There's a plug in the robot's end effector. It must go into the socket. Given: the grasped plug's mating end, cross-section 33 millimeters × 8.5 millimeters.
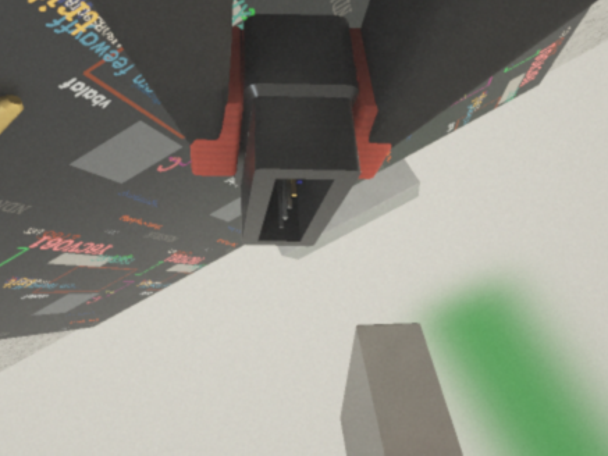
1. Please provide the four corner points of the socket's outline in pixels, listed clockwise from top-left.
(275, 178), (334, 179), (300, 241), (257, 240)
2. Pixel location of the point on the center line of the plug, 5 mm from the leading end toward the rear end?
(382, 410)
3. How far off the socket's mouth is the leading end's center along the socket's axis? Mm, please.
25.8 mm
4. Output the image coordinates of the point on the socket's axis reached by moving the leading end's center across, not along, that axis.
(299, 373)
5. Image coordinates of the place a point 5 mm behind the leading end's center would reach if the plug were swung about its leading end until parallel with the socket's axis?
(378, 412)
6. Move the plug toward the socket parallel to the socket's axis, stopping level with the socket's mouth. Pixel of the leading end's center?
(353, 217)
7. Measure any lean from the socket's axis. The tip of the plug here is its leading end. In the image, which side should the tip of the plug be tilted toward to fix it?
Right
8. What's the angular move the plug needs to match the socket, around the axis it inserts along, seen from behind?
6 degrees clockwise
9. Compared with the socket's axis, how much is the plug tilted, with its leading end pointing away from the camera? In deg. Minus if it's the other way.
+20
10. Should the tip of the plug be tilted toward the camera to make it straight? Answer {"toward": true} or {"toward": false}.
{"toward": true}
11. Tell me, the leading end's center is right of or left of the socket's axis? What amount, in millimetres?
Right, 11.4 mm
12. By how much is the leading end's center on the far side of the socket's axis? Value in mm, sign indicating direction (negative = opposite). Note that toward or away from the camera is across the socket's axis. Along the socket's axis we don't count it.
+3.1
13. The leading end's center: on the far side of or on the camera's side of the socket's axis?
Far side
